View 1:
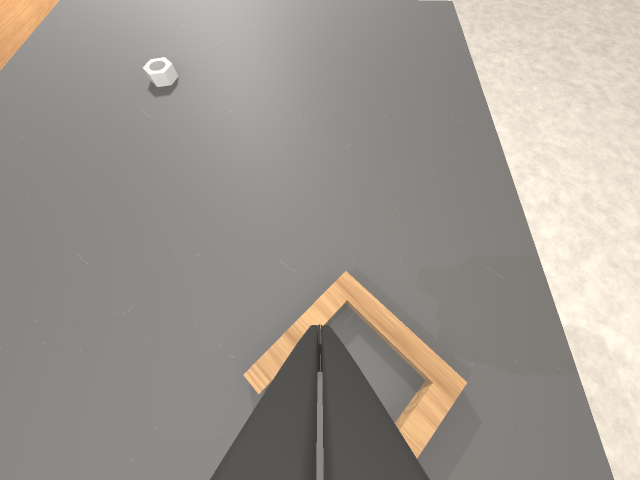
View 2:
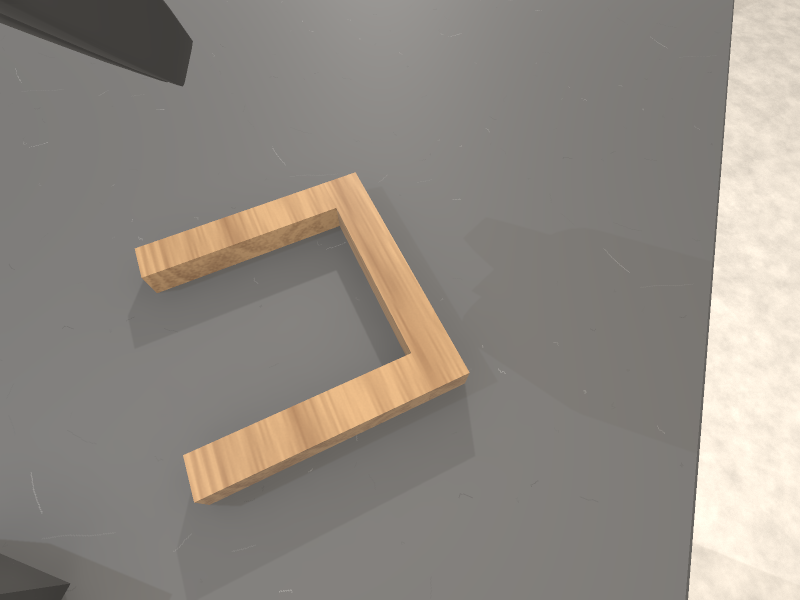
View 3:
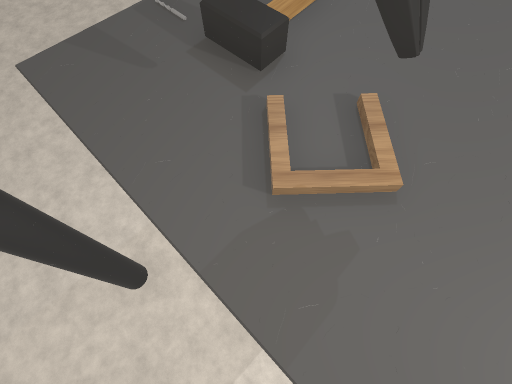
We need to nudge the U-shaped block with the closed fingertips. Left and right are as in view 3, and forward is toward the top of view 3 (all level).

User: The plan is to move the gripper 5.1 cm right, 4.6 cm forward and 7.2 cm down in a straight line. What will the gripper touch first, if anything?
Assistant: Nothing
